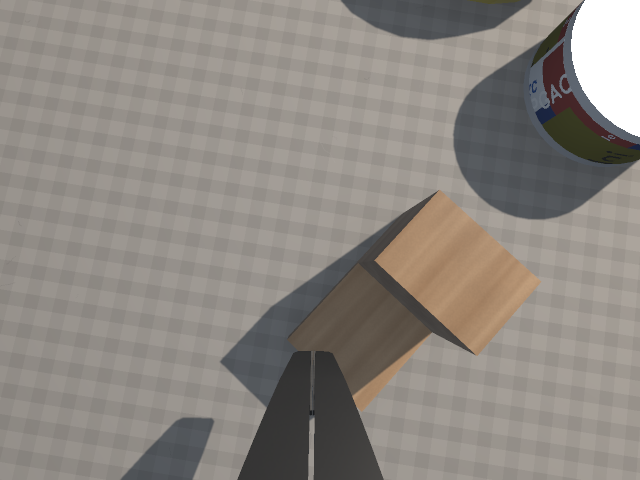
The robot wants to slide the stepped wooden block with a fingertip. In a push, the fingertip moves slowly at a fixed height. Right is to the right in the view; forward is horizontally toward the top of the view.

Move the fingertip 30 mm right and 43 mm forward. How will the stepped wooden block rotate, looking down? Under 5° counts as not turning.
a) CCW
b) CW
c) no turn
b
